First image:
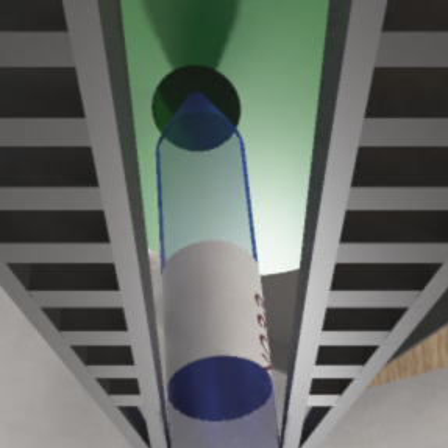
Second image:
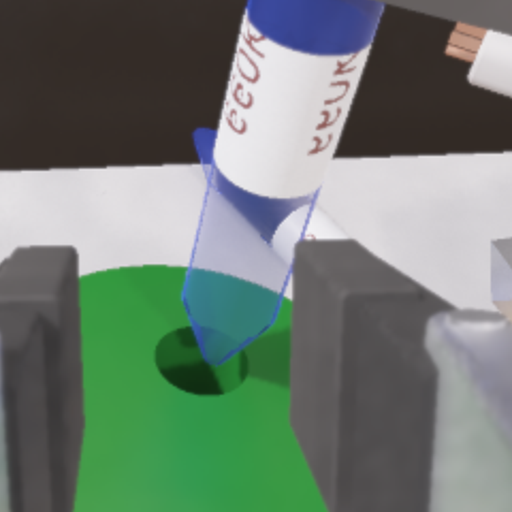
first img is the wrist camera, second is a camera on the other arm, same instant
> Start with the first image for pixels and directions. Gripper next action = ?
Tilt the gripped test tube's rear end 4° left, pivoting on its tip. Move the gripped test tube 3.3 mm away from the camera. Then guide it straight in.

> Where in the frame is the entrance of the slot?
[196, 110]

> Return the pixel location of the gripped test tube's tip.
[196, 102]

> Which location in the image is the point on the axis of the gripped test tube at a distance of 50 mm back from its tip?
[206, 231]

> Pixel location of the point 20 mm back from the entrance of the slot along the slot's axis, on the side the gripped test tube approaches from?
[195, 159]

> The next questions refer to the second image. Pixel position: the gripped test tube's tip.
[214, 356]

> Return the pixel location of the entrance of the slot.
[201, 359]

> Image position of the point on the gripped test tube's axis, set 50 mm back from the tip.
[253, 218]

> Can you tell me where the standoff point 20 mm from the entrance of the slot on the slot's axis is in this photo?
[213, 306]

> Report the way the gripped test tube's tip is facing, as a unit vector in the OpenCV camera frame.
[-0.11, 0.68, 0.72]

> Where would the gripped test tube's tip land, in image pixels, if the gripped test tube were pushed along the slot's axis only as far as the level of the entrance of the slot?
[213, 359]

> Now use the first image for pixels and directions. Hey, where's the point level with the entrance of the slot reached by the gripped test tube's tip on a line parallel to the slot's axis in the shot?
[196, 99]

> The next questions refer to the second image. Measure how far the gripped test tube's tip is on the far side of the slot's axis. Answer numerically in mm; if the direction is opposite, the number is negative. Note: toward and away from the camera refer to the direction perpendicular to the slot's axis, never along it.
1.0
